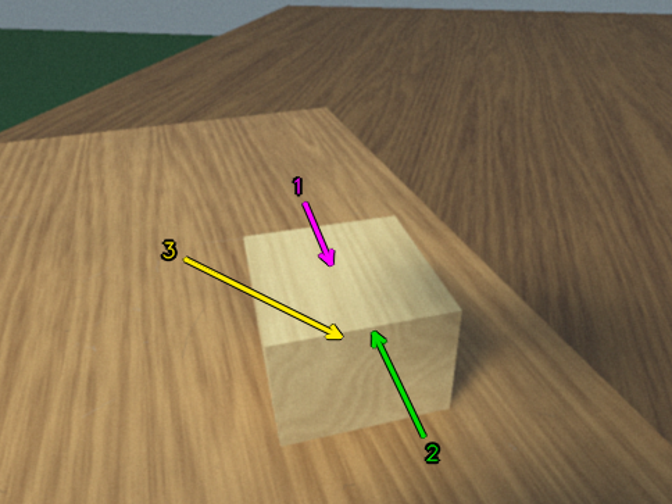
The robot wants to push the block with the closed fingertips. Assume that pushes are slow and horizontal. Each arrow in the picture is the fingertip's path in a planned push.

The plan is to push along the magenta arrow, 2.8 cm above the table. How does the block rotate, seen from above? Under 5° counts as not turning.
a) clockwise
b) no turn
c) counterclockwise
b
